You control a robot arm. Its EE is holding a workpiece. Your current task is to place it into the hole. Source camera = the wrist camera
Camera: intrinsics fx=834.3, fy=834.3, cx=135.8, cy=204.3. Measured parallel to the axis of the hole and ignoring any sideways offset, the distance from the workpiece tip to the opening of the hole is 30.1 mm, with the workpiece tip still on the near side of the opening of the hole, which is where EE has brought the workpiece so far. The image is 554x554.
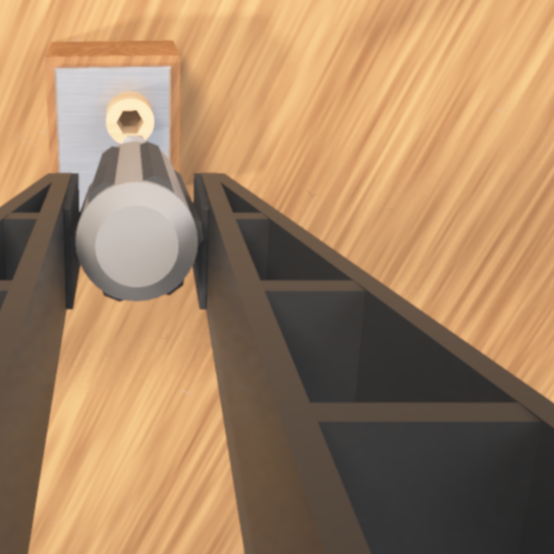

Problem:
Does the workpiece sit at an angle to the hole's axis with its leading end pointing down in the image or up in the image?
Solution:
down
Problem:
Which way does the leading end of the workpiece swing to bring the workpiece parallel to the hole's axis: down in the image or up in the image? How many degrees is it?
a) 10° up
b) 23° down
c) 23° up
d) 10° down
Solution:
a
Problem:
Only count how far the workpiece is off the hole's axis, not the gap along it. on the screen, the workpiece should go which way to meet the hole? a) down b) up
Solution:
b
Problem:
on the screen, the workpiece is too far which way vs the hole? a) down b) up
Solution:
a
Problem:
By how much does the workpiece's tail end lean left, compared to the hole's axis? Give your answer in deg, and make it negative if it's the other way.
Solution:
1
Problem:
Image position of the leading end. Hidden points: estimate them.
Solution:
(134, 148)
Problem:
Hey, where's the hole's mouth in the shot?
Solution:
(130, 122)
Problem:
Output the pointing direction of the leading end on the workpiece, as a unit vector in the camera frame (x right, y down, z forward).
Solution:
[0.00, -0.17, 0.99]
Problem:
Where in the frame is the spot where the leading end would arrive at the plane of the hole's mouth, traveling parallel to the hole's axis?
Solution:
(132, 124)
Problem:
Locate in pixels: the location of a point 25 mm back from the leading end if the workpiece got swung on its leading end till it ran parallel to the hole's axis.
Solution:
(136, 171)
